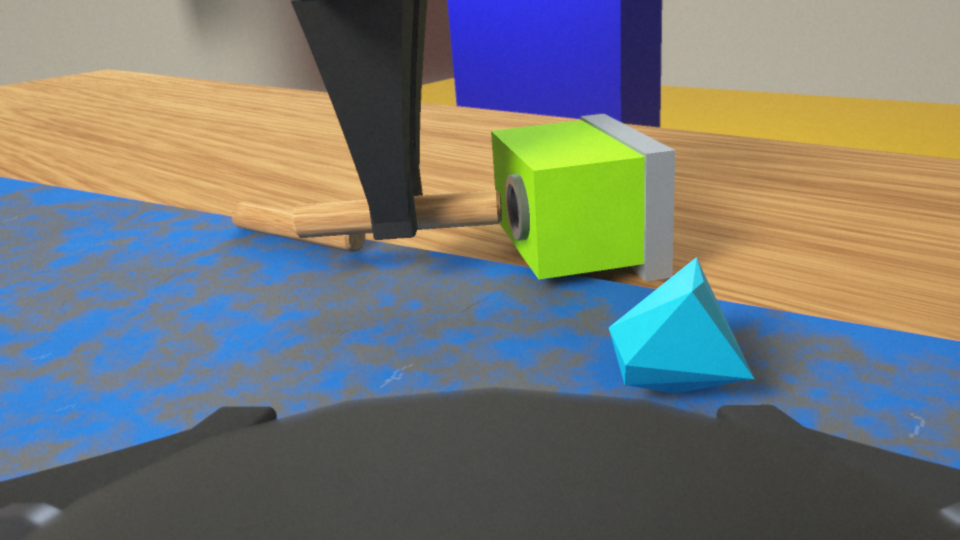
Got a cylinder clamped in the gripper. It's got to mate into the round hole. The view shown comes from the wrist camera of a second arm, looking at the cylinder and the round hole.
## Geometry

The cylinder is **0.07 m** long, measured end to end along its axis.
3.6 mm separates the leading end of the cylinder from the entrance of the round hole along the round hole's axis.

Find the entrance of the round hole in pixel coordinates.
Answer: (512, 208)
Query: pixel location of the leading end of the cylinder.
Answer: (501, 206)
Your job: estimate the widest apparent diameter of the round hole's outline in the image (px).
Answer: 43 px
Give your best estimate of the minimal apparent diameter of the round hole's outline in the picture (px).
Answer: 9 px
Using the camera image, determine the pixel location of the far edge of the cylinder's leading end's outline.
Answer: (501, 207)
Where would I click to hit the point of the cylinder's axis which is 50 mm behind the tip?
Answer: (353, 217)
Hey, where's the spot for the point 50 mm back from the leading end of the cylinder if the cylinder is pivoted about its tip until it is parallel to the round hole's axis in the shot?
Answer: (349, 226)
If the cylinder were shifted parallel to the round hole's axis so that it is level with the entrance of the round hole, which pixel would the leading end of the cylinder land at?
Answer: (511, 205)
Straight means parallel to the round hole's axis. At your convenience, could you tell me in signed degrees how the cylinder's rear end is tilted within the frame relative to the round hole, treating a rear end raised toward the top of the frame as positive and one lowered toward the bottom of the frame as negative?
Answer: +3°
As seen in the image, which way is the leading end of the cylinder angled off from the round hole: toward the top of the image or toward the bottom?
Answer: bottom
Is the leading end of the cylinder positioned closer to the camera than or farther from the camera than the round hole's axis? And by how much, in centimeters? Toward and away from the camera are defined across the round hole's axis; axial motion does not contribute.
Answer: Farther, 0.2 cm
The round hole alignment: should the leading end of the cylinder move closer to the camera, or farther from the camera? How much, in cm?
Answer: Closer, 0.2 cm
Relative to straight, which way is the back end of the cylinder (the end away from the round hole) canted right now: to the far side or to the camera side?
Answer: Far side
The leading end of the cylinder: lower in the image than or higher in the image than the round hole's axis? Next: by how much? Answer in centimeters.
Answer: Higher, 0.1 cm
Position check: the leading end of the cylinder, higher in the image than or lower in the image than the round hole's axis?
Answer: Higher
